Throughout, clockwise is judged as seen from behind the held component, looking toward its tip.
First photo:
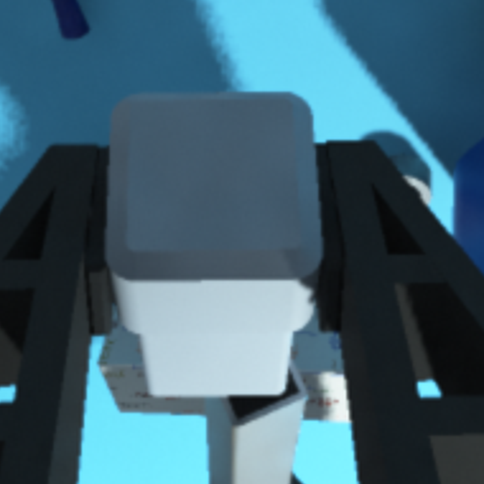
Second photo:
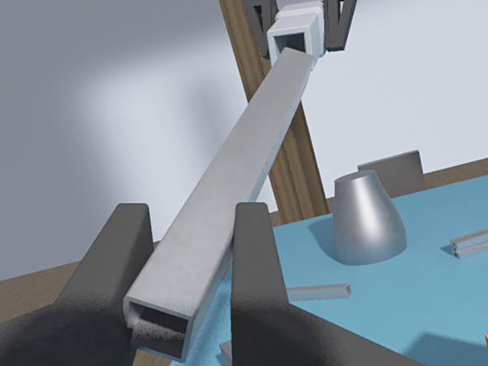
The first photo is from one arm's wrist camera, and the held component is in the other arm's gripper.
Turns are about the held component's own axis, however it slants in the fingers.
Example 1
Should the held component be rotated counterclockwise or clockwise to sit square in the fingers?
Counterclockwise
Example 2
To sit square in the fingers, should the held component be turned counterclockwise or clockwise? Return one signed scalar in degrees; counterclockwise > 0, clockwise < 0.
12.7
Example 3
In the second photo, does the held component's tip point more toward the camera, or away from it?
Away
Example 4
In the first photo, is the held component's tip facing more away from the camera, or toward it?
Toward
